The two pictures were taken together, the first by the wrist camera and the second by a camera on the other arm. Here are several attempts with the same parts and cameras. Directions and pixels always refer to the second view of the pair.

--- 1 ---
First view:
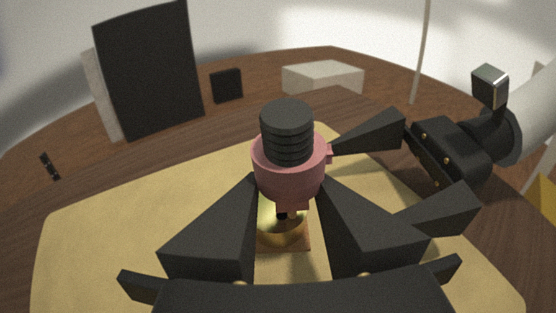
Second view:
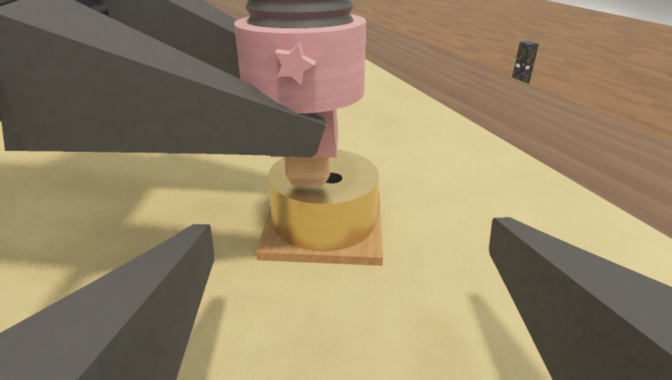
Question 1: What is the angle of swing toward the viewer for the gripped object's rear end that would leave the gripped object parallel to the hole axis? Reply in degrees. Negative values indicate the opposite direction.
+3
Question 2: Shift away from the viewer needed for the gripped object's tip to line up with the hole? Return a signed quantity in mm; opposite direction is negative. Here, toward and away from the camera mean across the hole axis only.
+7
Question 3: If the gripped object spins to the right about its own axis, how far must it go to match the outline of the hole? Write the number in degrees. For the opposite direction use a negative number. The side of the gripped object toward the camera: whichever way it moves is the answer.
-1
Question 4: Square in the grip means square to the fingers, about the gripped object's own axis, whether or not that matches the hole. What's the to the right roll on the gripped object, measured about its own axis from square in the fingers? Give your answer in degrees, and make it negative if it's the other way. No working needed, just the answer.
+1
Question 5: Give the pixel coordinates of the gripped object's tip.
(308, 182)
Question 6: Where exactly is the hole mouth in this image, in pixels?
(318, 177)
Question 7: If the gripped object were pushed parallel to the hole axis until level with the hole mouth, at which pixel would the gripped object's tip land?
(308, 186)

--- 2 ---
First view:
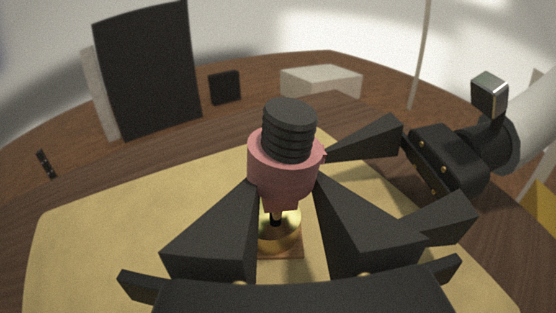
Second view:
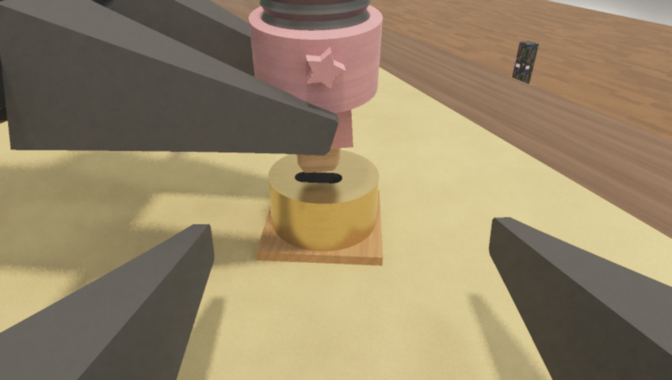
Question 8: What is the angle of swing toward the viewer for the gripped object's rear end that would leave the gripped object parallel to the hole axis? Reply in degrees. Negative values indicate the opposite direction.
-6
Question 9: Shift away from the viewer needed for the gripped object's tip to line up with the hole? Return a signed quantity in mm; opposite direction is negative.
0
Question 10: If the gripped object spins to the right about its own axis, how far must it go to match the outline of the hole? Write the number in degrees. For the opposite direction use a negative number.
-11
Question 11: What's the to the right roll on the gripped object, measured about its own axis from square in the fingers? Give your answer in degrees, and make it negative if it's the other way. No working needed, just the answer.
+11
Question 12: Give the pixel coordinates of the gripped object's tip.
(318, 168)
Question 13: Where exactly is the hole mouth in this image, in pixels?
(318, 177)
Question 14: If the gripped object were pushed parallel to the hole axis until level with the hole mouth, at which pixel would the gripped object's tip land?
(319, 177)

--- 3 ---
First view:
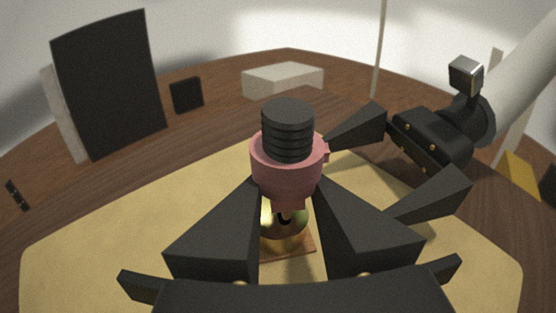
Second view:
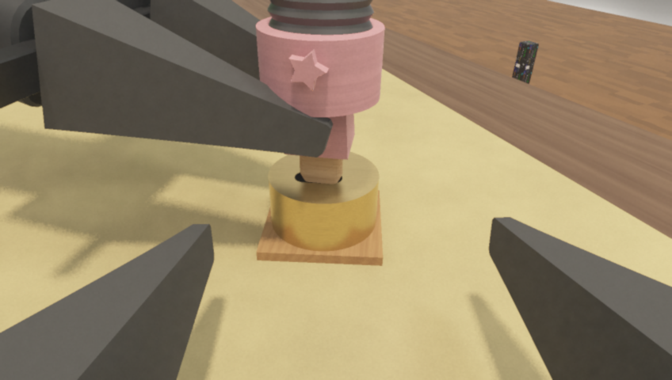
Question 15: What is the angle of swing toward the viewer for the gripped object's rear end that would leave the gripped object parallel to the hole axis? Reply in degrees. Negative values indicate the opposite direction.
0
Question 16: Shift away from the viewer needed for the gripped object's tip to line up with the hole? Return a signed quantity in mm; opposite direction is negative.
+2
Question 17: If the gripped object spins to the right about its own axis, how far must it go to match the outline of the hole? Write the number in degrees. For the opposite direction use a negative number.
+6
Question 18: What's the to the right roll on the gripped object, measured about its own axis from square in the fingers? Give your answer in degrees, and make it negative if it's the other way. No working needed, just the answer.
+5
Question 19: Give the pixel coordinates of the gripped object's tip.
(321, 179)
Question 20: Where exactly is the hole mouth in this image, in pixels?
(318, 177)
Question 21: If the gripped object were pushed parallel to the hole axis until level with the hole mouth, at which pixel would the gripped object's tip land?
(321, 180)
